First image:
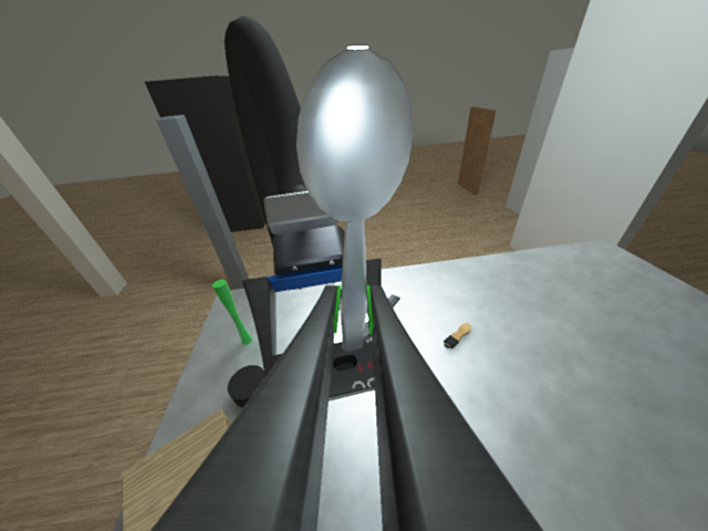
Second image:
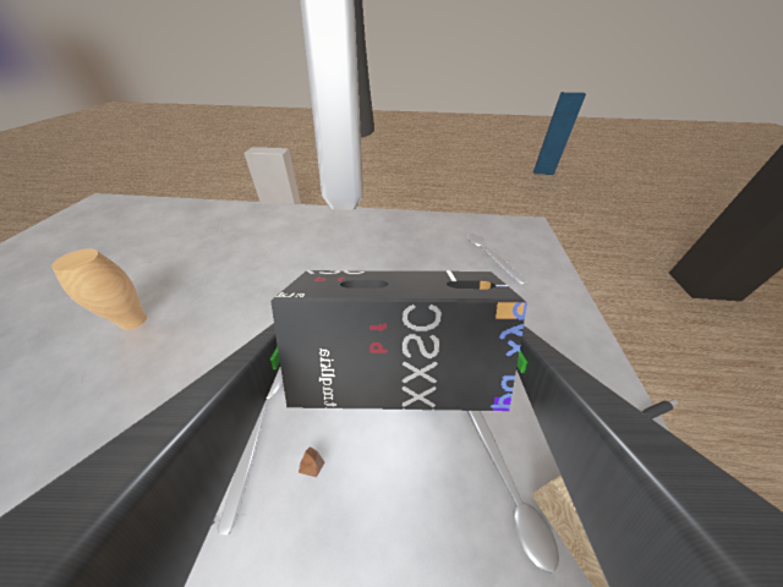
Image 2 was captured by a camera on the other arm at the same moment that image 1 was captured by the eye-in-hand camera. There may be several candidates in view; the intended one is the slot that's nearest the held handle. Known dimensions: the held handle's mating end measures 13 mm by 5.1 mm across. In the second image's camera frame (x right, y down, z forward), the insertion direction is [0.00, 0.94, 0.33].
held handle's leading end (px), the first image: [352, 347]
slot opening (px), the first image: [345, 362]
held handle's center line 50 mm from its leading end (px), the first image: [353, 309]
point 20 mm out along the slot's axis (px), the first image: [345, 357]
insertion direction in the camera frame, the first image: [-0.04, 0.50, 0.87]
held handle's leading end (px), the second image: [343, 208]
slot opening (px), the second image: [364, 284]
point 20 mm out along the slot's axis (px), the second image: [362, 227]
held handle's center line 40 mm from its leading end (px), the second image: [331, 47]
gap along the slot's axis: 0.0262 m
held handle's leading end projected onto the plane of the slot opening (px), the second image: [348, 286]
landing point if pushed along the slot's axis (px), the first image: [351, 356]
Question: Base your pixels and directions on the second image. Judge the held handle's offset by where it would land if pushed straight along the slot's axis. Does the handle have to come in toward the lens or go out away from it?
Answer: out
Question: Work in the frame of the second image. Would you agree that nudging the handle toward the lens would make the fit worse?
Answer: Yes
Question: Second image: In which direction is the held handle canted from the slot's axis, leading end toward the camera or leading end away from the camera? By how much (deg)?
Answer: away, 8°
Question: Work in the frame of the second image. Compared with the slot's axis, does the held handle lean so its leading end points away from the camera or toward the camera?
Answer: away
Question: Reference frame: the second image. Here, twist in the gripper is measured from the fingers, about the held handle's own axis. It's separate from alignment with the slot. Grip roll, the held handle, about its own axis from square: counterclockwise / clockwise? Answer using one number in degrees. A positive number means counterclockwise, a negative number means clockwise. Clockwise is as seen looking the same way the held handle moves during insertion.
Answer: 12
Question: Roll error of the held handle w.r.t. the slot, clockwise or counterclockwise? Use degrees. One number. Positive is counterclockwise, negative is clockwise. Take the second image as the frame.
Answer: -1
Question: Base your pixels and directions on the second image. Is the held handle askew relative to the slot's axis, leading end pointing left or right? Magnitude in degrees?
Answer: right, 1°
